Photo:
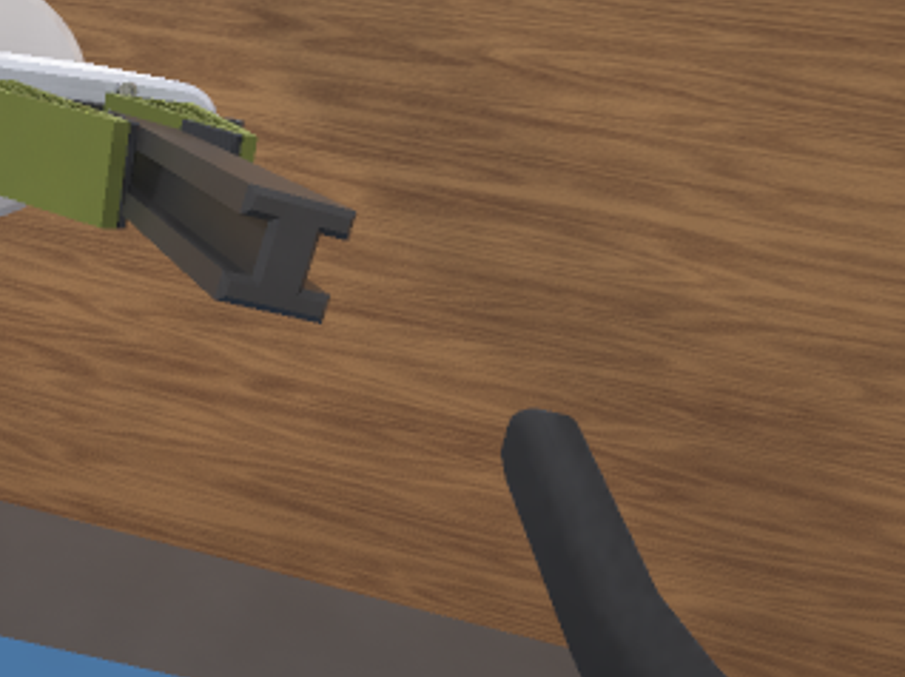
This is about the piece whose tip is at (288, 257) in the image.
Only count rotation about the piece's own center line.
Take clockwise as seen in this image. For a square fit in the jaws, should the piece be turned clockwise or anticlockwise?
anticlockwise
